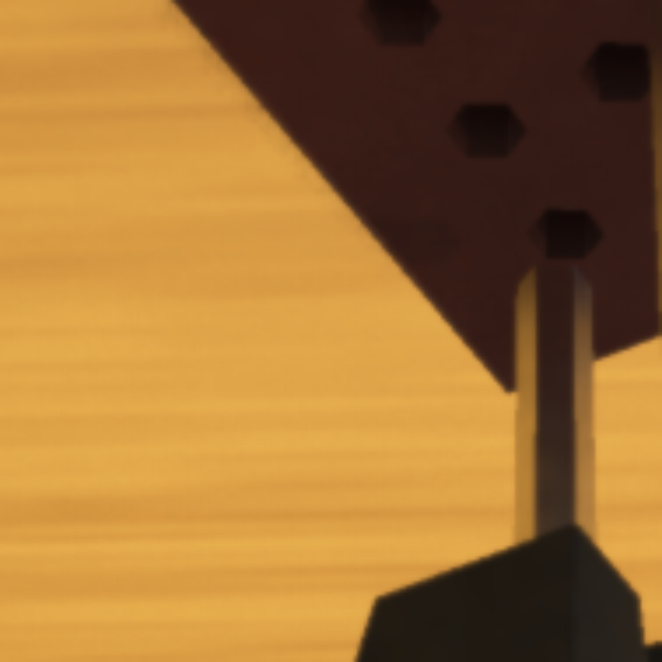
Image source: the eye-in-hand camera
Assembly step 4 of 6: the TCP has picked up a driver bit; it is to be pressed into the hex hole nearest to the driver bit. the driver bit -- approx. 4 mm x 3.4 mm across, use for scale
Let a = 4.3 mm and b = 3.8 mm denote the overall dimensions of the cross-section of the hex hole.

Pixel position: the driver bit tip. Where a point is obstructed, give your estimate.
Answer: (554, 283)
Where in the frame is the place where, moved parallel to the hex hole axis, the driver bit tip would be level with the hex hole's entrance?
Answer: (554, 237)
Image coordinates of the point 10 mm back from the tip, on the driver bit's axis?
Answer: (554, 423)
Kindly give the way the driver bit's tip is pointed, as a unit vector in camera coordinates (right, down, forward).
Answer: [0.01, -0.72, 0.70]
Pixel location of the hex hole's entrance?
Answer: (565, 234)
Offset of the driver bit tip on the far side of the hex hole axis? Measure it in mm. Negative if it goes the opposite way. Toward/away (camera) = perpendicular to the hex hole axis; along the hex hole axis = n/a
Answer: +0.2
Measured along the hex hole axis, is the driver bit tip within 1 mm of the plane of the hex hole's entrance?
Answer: No
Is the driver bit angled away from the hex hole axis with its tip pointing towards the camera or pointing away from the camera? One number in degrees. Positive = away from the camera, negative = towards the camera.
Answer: 0
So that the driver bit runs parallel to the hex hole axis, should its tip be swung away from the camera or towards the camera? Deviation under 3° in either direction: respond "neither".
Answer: neither
